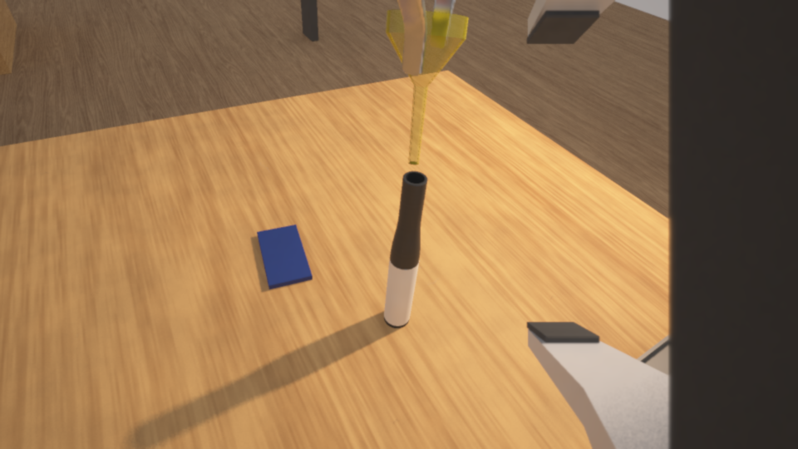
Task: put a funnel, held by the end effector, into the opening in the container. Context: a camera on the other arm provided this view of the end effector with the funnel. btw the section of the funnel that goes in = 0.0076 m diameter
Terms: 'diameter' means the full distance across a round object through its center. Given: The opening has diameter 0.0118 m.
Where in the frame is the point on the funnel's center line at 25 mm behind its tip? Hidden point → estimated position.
(417, 119)
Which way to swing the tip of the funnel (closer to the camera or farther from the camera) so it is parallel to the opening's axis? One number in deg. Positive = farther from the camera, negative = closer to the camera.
19.6
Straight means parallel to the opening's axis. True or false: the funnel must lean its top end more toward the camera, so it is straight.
True
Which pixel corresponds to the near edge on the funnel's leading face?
(413, 164)
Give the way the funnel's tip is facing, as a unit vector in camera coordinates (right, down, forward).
[-0.08, 0.92, 0.38]
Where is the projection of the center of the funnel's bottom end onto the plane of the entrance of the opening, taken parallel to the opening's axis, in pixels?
(411, 180)
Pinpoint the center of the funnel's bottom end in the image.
(413, 163)
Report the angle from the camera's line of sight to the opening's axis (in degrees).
54.3
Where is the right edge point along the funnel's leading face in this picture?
(418, 164)
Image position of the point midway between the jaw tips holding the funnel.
(425, 59)
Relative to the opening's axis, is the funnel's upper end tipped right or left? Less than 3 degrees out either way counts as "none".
none
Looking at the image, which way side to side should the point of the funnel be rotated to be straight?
Left
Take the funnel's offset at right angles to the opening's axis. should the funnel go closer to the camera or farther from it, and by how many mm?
farther from the camera, 3.2 mm
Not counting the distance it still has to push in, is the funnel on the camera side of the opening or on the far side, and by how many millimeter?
On the camera side, 3.2 mm.
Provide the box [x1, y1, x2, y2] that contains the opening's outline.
[405, 172, 424, 183]
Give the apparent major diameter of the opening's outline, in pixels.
19
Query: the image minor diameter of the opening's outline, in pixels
11
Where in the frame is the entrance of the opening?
(415, 177)
